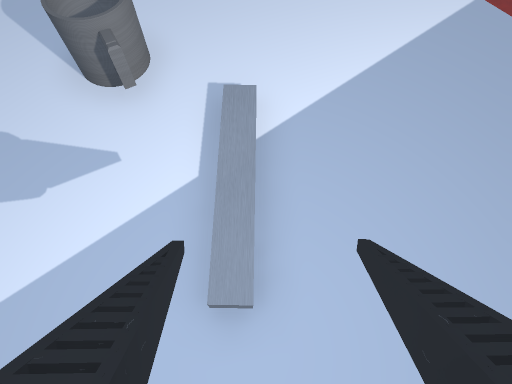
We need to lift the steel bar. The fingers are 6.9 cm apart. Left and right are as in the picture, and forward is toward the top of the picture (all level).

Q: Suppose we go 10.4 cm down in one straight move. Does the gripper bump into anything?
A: No
